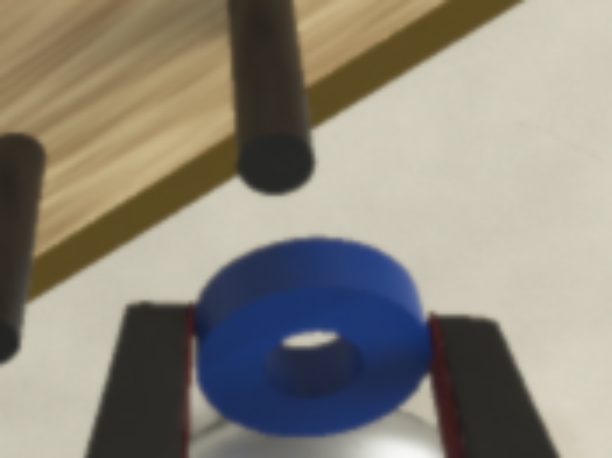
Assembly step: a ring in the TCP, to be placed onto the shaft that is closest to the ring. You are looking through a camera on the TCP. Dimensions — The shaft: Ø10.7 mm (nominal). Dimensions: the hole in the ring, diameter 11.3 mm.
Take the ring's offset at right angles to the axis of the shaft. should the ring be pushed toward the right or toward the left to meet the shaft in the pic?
toward the left
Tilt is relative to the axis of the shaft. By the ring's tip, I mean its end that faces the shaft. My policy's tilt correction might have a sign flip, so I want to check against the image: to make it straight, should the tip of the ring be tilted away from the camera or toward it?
The tip should be tilted away from the camera.
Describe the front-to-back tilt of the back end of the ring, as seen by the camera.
Leaning away from the camera
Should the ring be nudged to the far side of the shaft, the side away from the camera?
Yes
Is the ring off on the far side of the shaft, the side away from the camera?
No
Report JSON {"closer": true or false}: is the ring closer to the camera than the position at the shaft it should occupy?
{"closer": true}
